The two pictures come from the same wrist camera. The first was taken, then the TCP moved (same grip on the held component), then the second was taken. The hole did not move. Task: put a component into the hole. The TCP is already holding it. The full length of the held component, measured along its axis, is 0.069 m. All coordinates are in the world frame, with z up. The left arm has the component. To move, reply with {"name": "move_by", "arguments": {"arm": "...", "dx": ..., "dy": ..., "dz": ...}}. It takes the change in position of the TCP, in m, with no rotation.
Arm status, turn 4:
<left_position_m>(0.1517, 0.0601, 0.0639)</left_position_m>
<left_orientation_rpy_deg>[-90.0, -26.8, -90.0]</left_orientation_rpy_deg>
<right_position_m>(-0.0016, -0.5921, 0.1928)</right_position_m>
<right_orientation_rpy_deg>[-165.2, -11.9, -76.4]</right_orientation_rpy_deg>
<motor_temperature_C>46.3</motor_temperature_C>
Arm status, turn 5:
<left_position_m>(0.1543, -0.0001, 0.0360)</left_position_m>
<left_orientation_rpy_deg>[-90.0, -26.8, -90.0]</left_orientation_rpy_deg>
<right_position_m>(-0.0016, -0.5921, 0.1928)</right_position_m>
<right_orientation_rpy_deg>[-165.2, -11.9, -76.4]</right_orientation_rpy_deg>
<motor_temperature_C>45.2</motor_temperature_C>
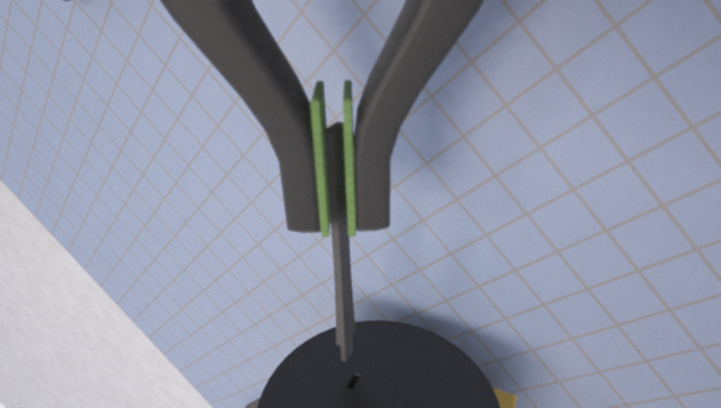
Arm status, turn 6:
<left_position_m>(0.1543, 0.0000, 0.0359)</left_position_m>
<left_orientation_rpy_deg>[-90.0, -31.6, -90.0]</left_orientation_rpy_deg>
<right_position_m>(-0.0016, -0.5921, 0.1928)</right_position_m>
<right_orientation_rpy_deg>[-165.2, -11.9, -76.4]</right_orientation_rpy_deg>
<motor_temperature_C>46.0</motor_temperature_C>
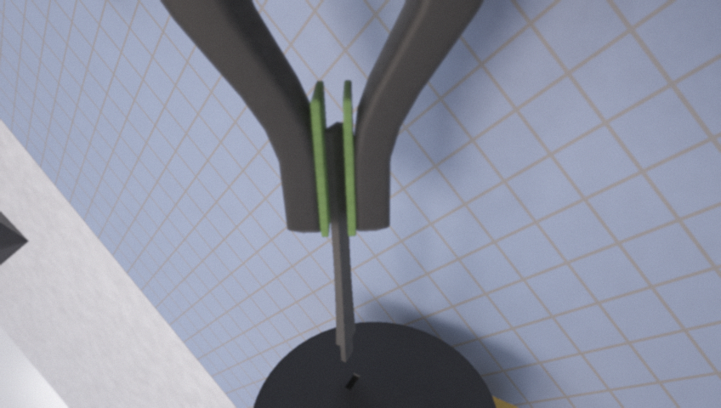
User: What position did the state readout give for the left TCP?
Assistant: (0.1543, 0.0000, 0.0359)
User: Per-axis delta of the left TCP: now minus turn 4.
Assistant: (0.0026, -0.0601, -0.0280)
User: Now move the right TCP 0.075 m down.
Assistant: {"name": "move_by", "arguments": {"arm": "right", "dx": 0.0000, "dy": 0.0000, "dz": -0.0750}}
